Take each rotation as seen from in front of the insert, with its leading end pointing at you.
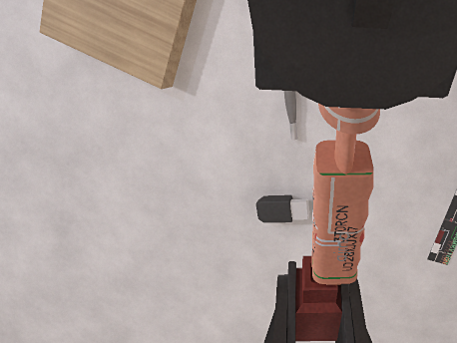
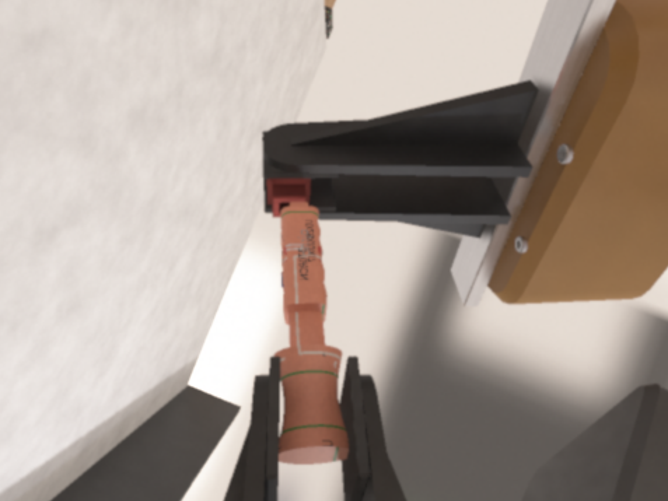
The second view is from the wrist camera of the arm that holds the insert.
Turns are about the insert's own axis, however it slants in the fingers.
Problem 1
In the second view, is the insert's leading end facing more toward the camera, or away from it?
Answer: away
